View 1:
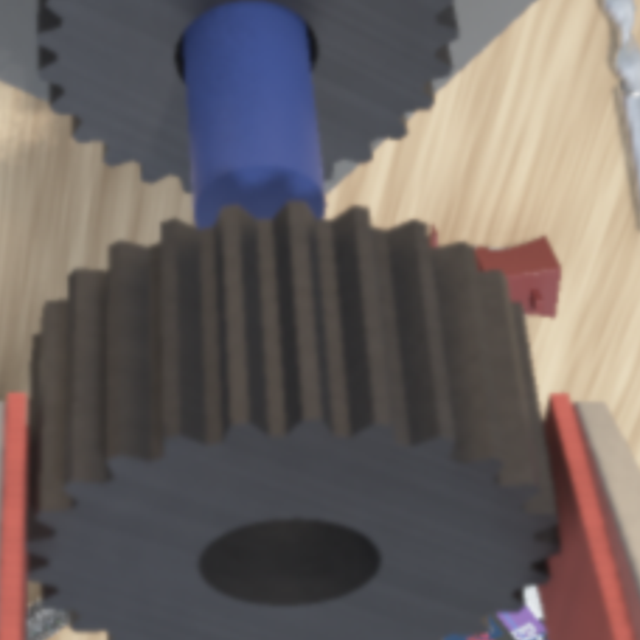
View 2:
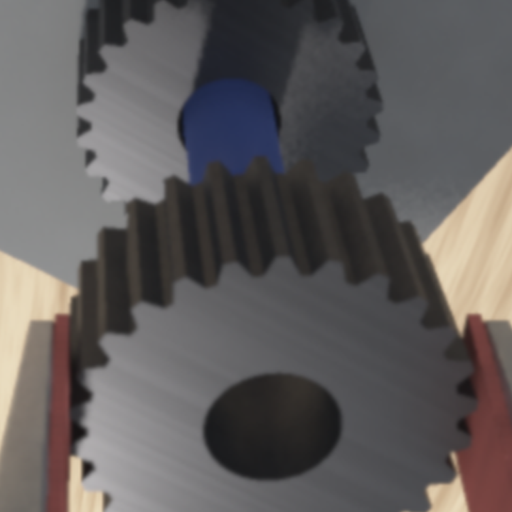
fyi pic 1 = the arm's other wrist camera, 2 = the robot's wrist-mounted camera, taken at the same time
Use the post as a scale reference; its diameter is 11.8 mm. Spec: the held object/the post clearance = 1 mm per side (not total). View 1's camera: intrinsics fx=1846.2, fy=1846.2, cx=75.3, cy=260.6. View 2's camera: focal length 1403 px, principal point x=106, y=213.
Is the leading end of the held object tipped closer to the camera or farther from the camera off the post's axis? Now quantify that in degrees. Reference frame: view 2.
farther, 3°

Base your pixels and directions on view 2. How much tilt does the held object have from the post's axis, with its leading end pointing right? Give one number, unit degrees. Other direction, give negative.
-1

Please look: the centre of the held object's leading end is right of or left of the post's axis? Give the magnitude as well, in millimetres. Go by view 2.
left, 0.4 mm

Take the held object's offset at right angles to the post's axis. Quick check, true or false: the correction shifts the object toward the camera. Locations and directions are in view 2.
True

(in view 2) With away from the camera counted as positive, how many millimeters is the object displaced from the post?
1.9 mm
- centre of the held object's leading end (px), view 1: x=276, y=357
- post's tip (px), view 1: x=259, y=210
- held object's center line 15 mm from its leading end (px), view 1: x=286, y=517
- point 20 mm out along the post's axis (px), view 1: x=275, y=392
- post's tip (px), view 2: x=241, y=210
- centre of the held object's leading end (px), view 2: x=252, y=315
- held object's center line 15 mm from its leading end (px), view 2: x=268, y=402
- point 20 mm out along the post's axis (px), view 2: x=256, y=314
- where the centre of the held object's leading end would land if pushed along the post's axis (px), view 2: x=239, y=223
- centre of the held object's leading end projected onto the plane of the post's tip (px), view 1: x=262, y=196

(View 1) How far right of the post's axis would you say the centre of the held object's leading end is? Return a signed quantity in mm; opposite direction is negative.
0.3
